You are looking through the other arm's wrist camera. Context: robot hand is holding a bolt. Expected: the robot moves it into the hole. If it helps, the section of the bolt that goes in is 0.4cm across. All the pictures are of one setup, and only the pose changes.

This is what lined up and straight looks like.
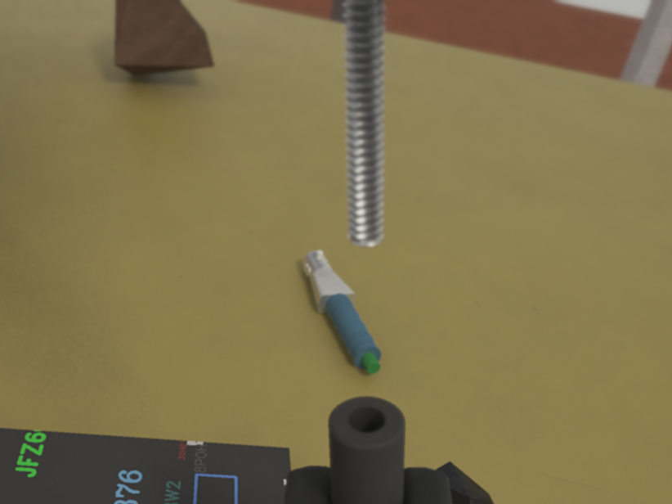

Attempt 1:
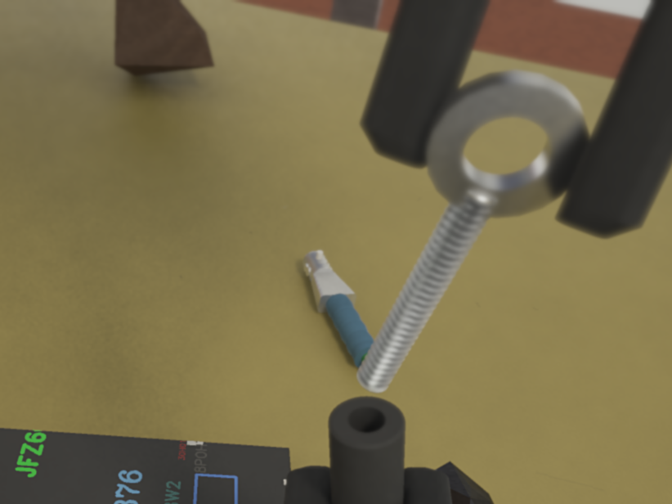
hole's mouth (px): (366, 419)
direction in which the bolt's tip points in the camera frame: [-0.28, 0.68, 0.68]

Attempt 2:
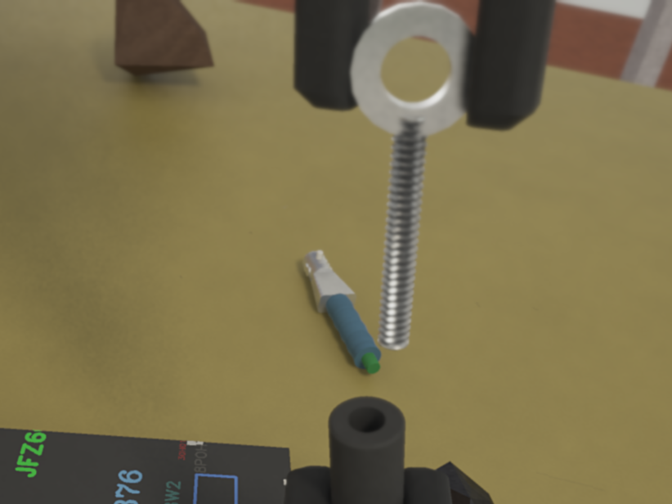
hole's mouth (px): (366, 419)
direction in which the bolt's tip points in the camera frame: [-0.01, 0.89, 0.46]
